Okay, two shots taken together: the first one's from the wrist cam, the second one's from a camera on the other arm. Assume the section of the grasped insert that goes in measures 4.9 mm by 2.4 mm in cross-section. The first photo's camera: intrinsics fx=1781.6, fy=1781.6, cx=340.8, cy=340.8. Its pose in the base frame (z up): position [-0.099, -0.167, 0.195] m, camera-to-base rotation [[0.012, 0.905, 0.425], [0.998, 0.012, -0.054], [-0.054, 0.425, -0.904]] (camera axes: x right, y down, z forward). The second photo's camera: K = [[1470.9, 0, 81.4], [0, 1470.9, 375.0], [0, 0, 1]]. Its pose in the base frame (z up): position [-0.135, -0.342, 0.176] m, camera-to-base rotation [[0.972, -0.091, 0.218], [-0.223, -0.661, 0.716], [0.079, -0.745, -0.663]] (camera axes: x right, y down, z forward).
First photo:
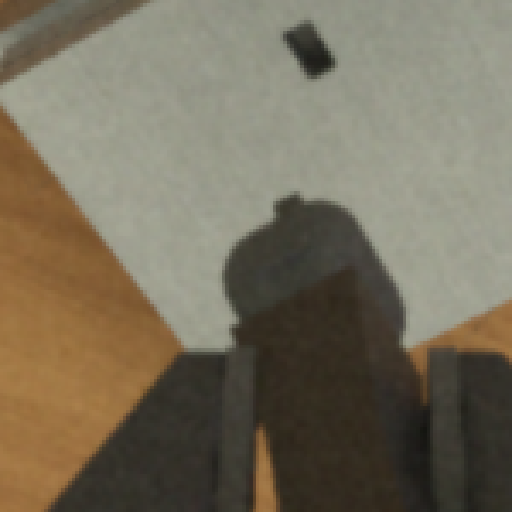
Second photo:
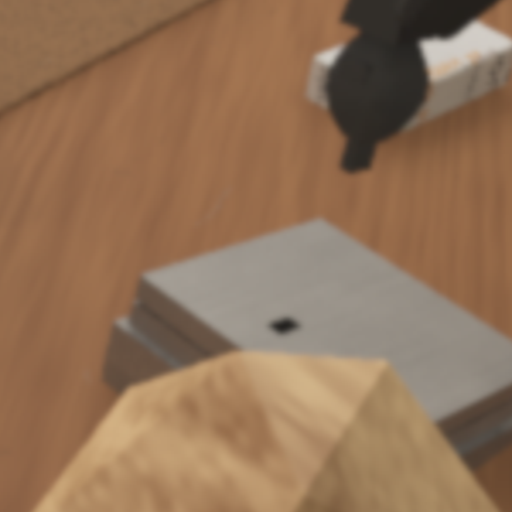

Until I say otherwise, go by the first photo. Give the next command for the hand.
Swing the grasped insert's tail end 4.9° to the left and 2.2° away from the viewer, pivoting on its tip. Roll it 2.3° anticlockwise, as seen from its tail end. Shift the grasped insert 1.5 mm to the right and 1.6 mm toward the viewer. Then push it straight in.
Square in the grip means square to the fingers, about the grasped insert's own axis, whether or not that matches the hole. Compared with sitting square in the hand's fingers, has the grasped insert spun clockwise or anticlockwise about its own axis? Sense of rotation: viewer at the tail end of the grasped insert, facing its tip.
Anticlockwise
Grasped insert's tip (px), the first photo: x=298, y=218
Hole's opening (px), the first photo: x=309, y=50
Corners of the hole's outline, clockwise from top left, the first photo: x=282, y=35, x=308, y=20, x=337, y=65, x=310, y=80
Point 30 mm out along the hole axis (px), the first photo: x=316, y=208
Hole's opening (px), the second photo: x=284, y=325
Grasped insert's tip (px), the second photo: x=354, y=168
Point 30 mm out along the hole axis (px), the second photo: x=343, y=155
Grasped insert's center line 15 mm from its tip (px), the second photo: x=380, y=70
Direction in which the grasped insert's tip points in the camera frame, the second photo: [-0.15, 0.85, 0.50]
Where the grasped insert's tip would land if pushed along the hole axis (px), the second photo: x=297, y=331
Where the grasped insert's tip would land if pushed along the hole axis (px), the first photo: x=294, y=66
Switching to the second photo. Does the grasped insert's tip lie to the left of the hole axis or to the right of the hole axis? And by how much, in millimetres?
Right, 2.2 mm
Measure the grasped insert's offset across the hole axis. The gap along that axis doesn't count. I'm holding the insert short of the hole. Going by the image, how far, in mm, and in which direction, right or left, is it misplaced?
2.2 mm, right
